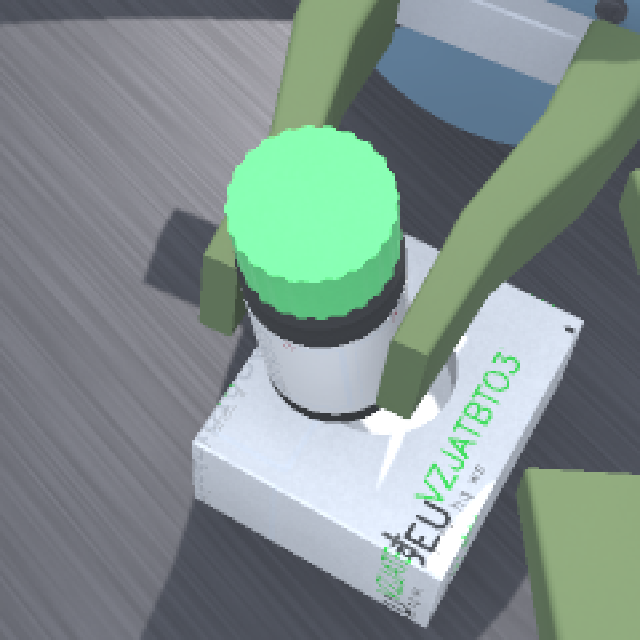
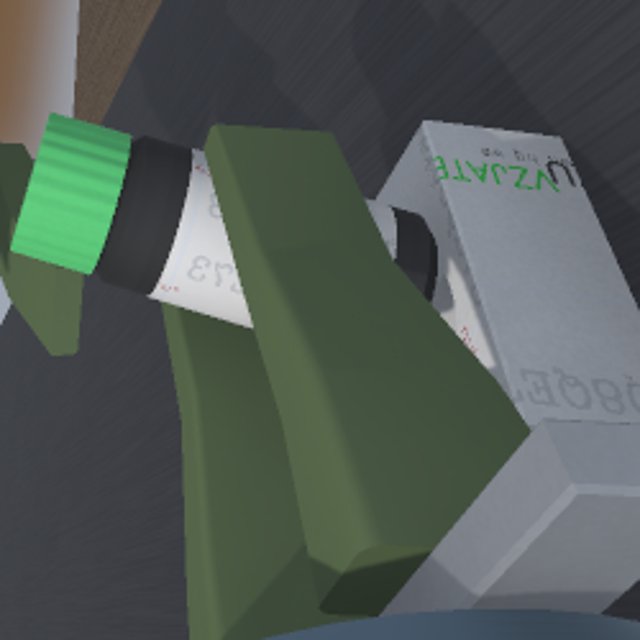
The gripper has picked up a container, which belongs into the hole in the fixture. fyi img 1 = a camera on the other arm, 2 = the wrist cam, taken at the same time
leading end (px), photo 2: [408, 292]
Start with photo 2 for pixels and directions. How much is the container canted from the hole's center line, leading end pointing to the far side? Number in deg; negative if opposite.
-5
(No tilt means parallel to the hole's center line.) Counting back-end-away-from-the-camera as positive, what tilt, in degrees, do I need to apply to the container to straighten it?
-5 degrees
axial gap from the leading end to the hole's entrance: 2.1 mm
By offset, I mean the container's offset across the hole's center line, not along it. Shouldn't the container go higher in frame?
No
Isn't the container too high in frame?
Yes
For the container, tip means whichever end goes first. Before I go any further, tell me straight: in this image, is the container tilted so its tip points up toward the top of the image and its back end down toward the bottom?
No
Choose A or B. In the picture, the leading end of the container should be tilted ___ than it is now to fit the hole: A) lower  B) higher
B
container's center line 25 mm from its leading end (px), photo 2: [234, 241]
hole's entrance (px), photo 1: [379, 363]
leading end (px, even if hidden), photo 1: [338, 357]
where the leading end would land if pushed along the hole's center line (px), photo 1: [337, 364]
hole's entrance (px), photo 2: [413, 337]
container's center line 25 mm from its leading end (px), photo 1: [327, 296]
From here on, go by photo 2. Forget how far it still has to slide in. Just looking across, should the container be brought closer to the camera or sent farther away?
farther away
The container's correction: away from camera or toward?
Away from the camera.
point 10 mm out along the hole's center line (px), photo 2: [343, 328]
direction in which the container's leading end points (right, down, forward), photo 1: [0.14, 0.41, 0.90]
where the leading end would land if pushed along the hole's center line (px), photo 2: [423, 294]
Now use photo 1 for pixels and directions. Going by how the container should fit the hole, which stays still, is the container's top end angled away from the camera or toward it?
The top end is angled 10 degrees toward the camera.
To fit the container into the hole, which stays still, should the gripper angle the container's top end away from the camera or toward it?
Angle the top end 10 degrees away from the camera.
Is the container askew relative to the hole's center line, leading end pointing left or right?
right
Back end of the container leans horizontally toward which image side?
Left
